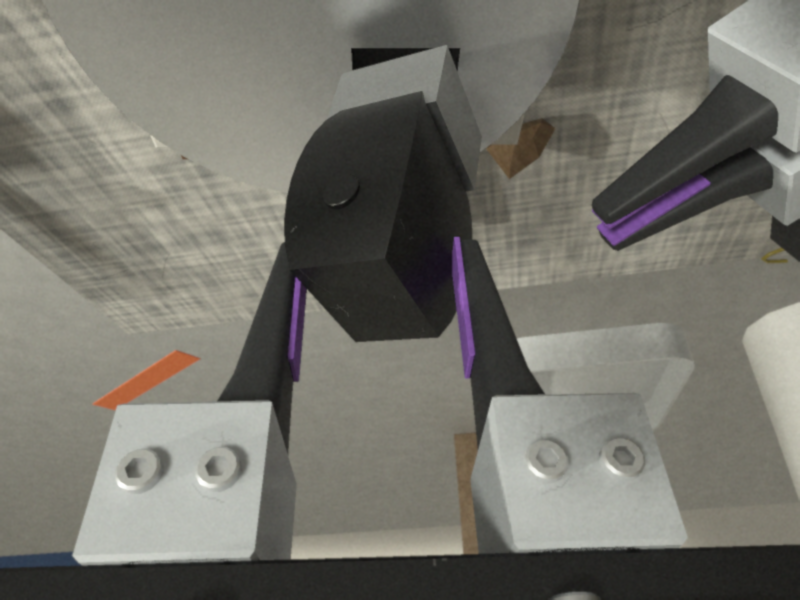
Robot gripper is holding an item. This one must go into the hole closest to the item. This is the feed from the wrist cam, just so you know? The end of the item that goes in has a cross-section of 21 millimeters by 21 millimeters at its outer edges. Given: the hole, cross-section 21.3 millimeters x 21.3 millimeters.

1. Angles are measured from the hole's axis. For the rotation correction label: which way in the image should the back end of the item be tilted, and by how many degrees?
Right, 11°
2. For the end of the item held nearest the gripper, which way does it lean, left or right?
left
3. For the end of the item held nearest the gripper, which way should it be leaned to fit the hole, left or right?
right
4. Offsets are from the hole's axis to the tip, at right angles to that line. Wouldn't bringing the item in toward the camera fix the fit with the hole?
No
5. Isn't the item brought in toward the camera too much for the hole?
Yes
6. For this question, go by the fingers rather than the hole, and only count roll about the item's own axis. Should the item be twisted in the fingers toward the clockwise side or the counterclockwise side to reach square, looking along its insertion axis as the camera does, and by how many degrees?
the clockwise side, 24 degrees
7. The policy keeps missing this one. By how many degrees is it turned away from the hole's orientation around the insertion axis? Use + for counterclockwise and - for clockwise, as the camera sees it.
24°
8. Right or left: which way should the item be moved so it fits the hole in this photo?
left
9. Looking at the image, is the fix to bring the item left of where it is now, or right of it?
The fix is to bring it left.
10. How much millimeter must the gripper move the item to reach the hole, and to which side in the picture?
2.0 mm to the left
